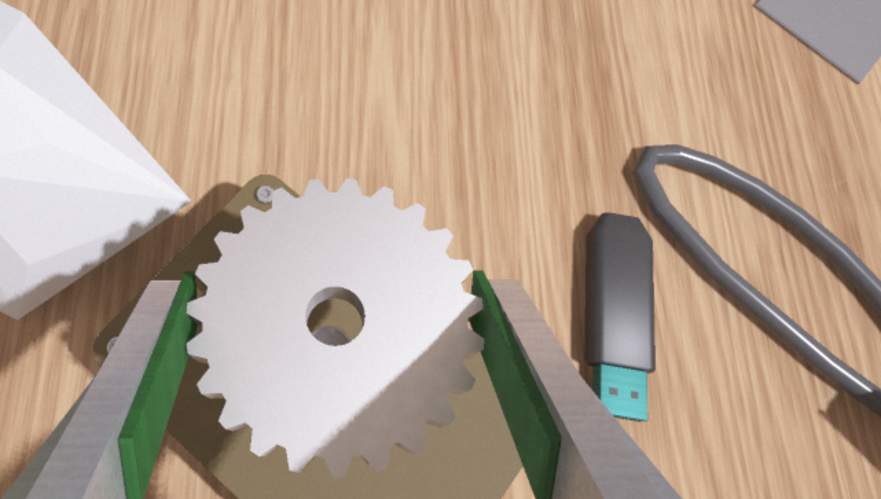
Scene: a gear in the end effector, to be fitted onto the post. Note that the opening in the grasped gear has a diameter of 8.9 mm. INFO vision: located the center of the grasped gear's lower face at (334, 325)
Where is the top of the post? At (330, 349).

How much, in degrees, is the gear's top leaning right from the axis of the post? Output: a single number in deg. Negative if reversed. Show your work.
Bottom at (334, 325)
10 mm back along its center line: (335, 313)
If it were straight, that would be at (340, 314)
The difference has a component of 5.1 px left
At about 6.86 px/mm, that's 5.1 / 6.86 = 0.7 mm
Its top leans asin(0.7 / 10) = 4° that way, so its bottom points right
Final answer: -4
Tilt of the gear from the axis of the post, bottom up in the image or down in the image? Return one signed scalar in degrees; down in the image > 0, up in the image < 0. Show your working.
Bottom at (334, 325)
10 mm back along its center line: (335, 313)
If it were straight, that would be at (340, 314)
The difference has a component of 0.6 px up in the image
At about 6.87 px/mm, that's 0.6 / 6.87 = 0.1 mm
Its top leans asin(0.1 / 10) = 1° that way, so its bottom points down in the image
Final answer: 1
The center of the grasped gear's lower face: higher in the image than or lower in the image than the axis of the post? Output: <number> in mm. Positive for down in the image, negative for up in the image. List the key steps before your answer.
Bottom at (334, 325), post at (330, 349)
Gap along the axis ≈ 9.5 mm
Pushed straight on, it lands at (329, 335)
Its miss has a component of 14.8 px up in the image
Scale that way ≈ 5.9 px/mm
Offset = 14.8 / 5.9 = 2.5 mm
Final answer: -2.5
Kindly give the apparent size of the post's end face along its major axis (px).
42
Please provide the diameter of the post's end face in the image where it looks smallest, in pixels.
41
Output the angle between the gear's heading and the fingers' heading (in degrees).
43
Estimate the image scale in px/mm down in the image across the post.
5.9
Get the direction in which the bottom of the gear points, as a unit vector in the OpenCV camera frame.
[0.00, 0.36, 0.93]
